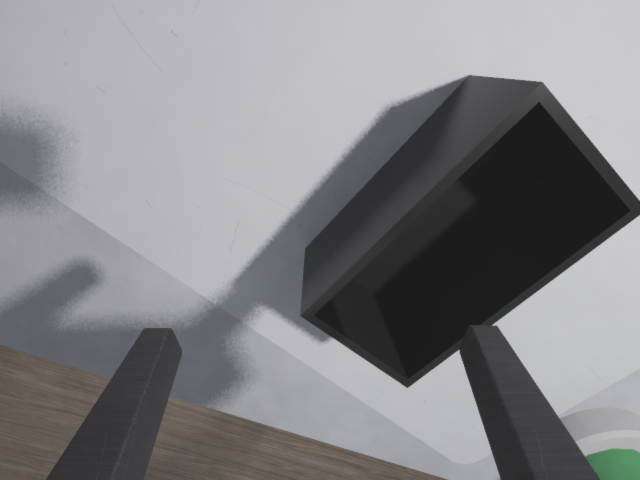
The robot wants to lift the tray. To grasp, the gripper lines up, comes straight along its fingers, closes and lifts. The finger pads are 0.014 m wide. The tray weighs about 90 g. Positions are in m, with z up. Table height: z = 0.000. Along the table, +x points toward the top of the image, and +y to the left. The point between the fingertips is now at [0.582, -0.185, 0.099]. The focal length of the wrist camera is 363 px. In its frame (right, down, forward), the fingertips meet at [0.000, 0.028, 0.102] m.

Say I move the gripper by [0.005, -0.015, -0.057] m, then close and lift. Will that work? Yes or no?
Yes

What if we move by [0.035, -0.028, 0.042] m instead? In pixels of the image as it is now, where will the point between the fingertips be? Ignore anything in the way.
[528, 348]

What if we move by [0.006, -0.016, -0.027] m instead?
[367, 269]
